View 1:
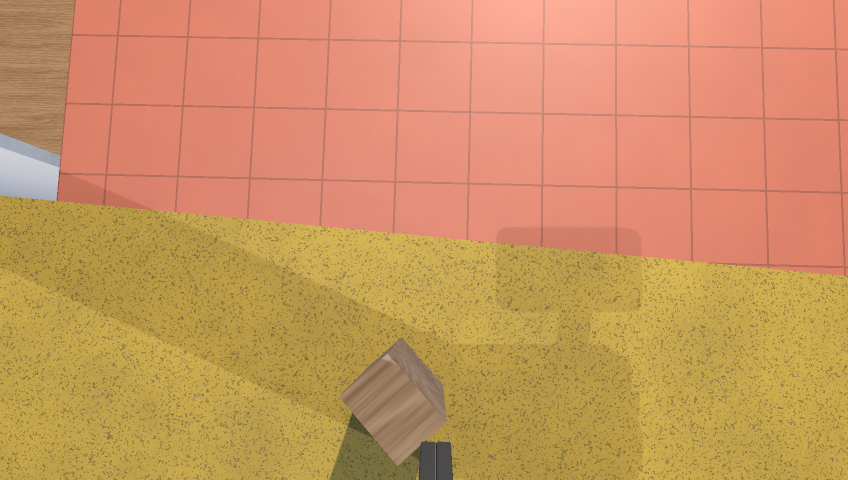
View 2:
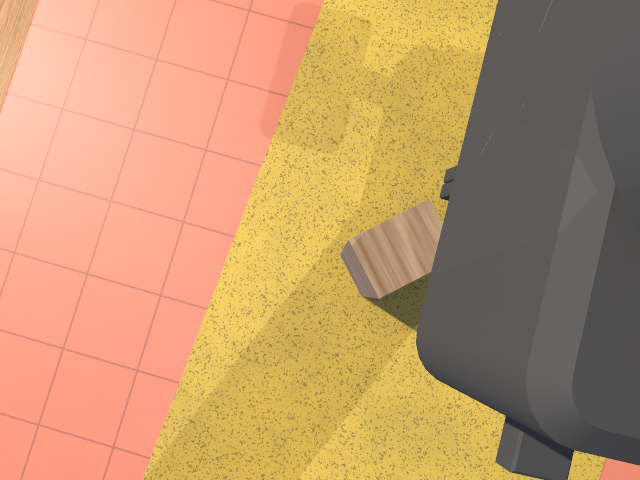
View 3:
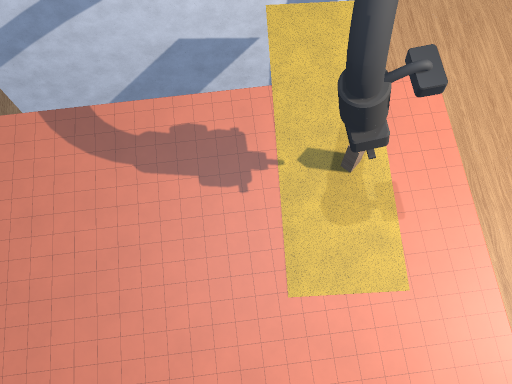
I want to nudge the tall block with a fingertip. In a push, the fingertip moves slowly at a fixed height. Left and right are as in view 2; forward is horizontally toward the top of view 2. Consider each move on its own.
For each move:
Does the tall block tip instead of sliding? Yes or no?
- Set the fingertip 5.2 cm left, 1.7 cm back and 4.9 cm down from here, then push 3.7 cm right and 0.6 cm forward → Yes
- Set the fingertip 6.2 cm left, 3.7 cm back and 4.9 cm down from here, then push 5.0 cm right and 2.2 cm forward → Yes
